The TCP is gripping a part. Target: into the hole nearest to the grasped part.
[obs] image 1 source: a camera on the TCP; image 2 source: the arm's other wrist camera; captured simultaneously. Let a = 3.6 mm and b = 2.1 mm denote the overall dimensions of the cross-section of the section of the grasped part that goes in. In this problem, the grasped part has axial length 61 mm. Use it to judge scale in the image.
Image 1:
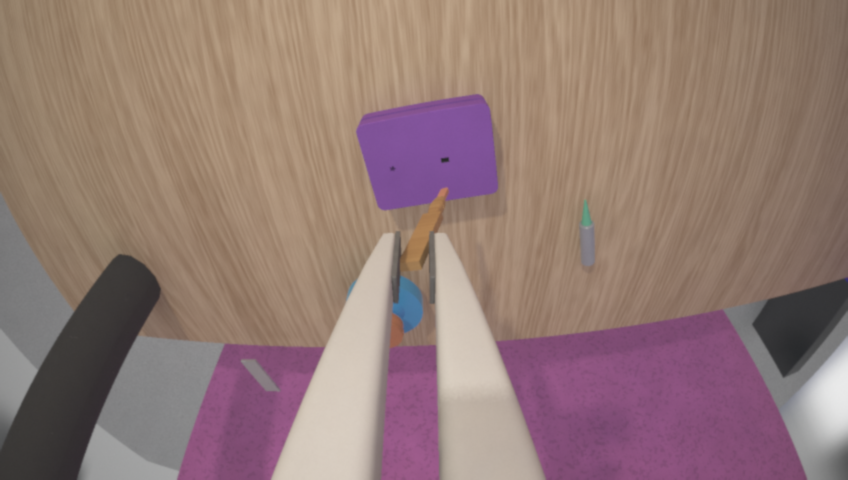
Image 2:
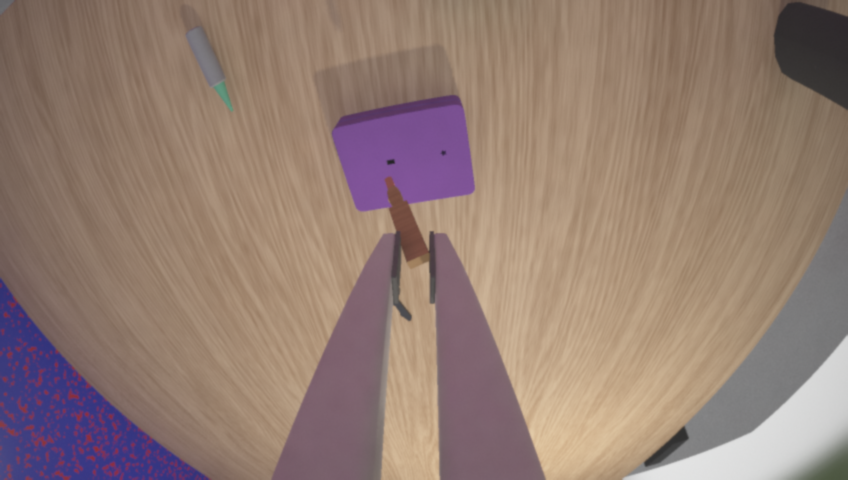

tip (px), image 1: (445, 188)
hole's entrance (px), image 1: (445, 160)
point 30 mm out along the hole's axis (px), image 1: (448, 186)
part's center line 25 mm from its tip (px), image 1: (433, 214)
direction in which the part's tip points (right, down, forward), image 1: [0.26, -0.56, 0.78]
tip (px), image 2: (387, 177)
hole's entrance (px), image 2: (390, 162)
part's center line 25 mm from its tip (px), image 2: (398, 205)
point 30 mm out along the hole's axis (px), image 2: (385, 189)
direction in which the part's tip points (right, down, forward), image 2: [-0.26, -0.61, 0.75]
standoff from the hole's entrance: 25.3 mm
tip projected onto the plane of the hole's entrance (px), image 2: (391, 156)
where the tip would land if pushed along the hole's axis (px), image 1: (443, 165)

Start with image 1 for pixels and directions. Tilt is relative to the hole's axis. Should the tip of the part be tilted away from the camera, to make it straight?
No

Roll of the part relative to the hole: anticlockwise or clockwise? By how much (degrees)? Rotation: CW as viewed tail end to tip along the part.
Unclear from this view: probably between 11° clockwise and 28° anticlockwise. A closer look or another angle would help.

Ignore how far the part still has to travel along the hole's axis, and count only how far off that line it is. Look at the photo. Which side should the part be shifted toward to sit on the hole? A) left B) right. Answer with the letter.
B

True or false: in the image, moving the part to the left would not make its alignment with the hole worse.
False

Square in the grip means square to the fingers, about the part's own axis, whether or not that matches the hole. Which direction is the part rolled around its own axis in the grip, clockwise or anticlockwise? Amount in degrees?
Hard to tell from this view: probably between 3° anticlockwise and 42° anticlockwise. I'd look again from closer, or from another side.

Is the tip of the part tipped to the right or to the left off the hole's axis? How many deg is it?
15° right

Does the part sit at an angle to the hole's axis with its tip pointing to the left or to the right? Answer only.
right

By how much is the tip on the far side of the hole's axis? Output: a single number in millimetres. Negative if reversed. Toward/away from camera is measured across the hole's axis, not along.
3.4

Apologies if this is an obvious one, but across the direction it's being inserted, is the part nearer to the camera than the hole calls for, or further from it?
further
